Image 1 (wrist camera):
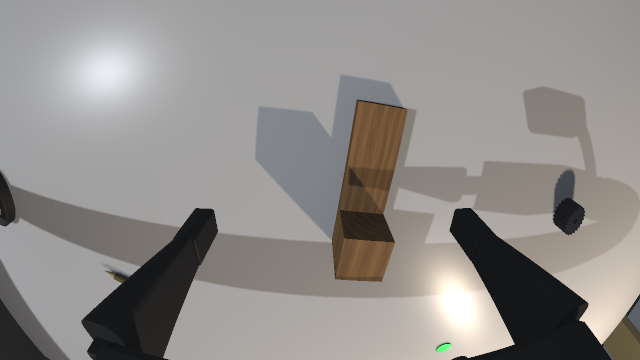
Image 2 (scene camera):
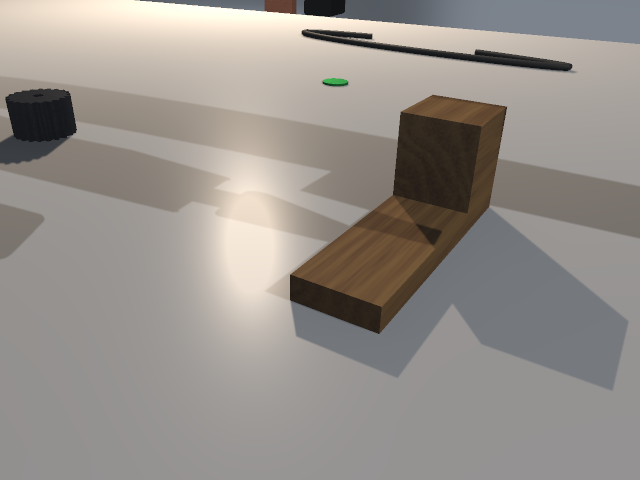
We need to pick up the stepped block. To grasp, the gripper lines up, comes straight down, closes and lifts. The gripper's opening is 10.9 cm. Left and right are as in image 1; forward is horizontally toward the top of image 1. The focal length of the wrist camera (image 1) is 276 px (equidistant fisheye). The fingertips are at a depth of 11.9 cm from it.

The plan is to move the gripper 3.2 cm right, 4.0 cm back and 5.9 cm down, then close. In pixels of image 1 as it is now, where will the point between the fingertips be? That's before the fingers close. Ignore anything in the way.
[375, 226]

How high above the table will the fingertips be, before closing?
3.0 cm

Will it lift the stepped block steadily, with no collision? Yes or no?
Yes
